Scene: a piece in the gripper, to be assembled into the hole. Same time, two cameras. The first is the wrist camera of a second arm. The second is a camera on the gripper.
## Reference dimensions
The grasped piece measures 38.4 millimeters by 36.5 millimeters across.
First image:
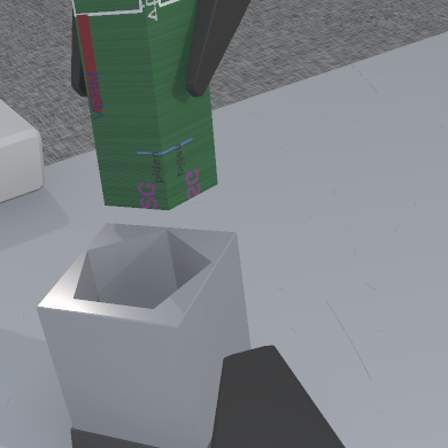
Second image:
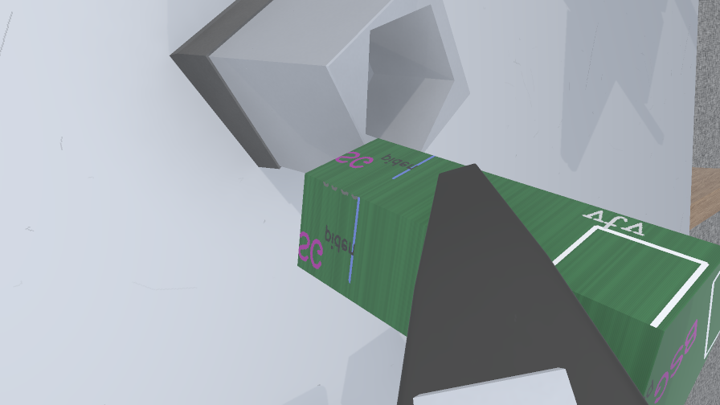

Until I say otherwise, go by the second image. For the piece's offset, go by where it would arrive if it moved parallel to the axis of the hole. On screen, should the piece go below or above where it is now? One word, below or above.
above

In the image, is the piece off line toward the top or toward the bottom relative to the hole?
Toward the bottom

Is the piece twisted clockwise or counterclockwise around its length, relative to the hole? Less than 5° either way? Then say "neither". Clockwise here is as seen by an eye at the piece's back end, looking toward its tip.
neither

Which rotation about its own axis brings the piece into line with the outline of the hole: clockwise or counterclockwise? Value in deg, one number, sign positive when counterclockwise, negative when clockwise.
2

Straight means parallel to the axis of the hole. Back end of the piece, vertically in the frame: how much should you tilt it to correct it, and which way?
5°, up

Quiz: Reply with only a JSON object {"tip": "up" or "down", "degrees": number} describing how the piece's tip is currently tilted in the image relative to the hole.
{"tip": "up", "degrees": 5}

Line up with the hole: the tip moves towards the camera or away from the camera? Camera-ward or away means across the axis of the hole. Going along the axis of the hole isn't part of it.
Away

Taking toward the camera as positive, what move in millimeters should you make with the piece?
-19 mm

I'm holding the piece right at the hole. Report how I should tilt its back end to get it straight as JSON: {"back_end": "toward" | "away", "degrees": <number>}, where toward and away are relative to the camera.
{"back_end": "away", "degrees": 4}

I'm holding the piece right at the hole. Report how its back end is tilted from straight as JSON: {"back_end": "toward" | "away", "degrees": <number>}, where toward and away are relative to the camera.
{"back_end": "toward", "degrees": 4}
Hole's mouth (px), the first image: (137,268)
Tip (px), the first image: (158,188)
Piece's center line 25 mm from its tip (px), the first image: (149,116)
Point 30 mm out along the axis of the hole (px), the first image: (119,181)
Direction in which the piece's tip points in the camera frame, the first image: [0.17, 0.86, 0.49]
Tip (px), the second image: (351,211)
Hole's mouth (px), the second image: (410,82)
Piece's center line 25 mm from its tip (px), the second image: (423,245)
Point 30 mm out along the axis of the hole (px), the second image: (506,91)
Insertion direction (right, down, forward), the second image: [-0.73, -0.22, 0.65]
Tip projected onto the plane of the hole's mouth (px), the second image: (340,207)
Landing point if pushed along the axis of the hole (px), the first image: (160,199)

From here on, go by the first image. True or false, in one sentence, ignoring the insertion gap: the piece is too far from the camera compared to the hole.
True, it is too far from the camera.
